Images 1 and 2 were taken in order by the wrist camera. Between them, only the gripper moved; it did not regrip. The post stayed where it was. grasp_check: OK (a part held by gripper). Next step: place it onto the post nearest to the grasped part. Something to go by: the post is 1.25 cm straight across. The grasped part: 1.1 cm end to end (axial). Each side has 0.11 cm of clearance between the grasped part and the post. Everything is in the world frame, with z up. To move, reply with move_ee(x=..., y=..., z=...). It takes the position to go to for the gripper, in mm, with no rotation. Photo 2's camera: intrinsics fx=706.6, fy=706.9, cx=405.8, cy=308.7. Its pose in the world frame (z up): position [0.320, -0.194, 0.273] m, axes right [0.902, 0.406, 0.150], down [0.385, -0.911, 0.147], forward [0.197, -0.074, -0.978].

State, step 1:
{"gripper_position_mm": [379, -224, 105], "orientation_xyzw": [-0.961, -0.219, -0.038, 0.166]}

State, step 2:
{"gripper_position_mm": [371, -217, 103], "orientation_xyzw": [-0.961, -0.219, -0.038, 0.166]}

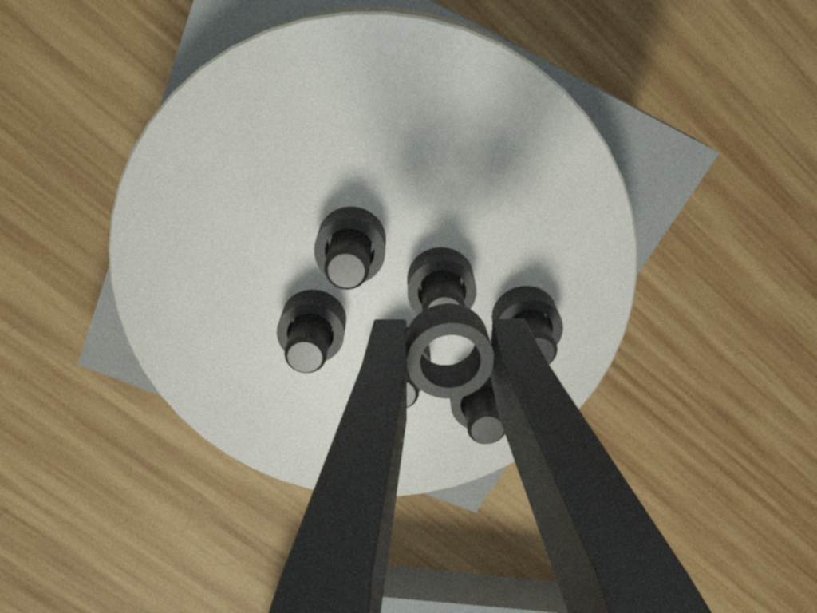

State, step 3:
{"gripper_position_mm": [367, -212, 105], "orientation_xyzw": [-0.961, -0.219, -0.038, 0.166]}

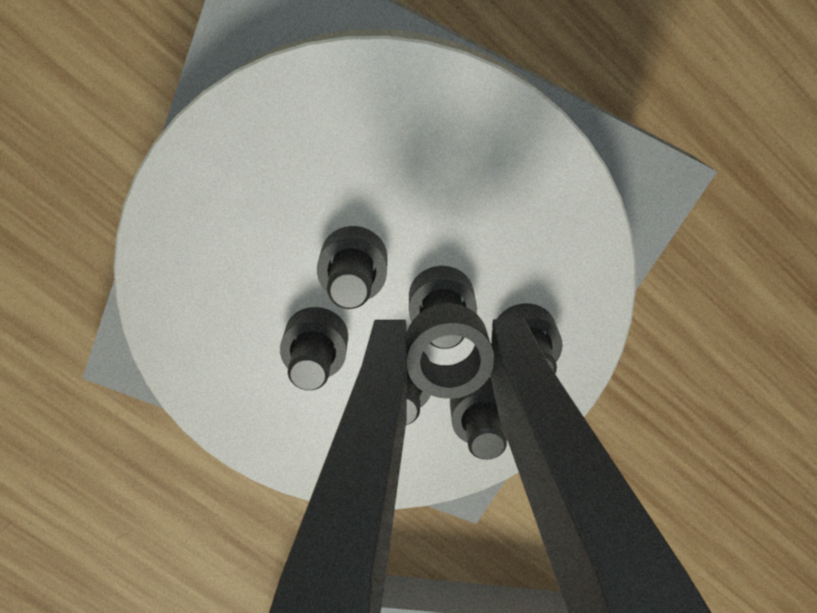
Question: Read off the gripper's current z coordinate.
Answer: 105 mm
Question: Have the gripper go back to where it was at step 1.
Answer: move_ee(x=379, y=-224, z=105)
